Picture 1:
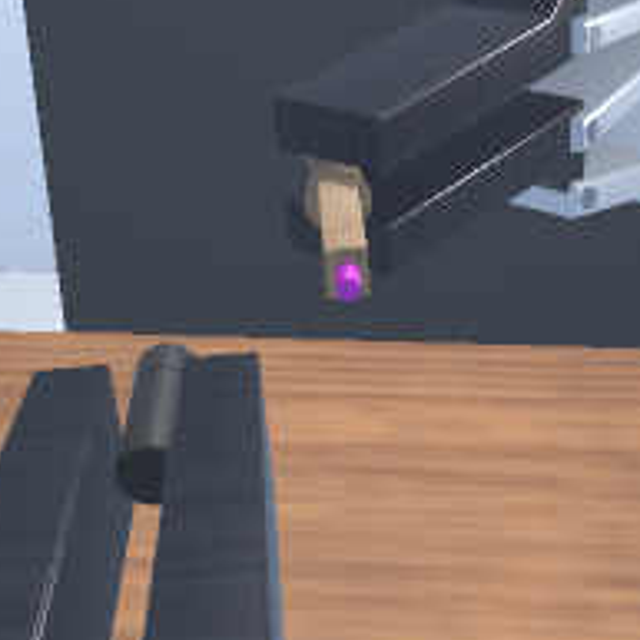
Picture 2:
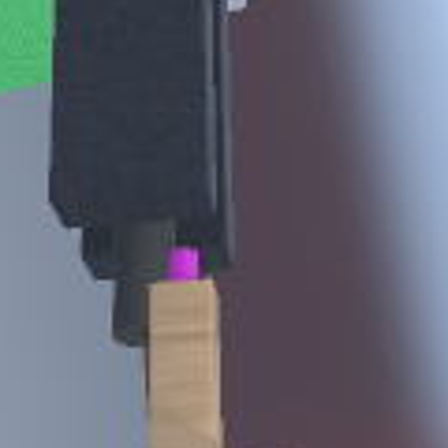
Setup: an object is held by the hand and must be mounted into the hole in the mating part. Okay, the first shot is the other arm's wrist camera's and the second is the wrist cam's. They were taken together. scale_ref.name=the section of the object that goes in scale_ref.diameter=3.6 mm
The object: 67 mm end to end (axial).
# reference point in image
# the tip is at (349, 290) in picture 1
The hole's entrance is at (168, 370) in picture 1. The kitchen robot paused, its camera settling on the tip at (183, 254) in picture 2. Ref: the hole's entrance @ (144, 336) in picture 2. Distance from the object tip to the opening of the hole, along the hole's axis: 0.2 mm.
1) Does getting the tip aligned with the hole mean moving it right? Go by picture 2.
no
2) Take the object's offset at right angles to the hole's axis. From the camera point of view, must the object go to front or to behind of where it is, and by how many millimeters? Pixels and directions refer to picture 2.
To behind, 27.7 mm
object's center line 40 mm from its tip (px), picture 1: (335, 177)
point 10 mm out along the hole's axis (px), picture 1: (174, 334)
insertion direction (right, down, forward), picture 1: [0.01, 0.39, -0.92]
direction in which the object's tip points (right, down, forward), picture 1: [0.01, 0.39, -0.92]
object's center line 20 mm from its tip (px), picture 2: (185, 406)
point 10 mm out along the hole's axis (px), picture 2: (143, 402)
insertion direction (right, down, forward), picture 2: [-0.06, -0.90, 0.42]
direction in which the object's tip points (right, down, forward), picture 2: [-0.06, -0.90, 0.42]
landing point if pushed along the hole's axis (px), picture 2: (183, 253)
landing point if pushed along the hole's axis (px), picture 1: (349, 290)
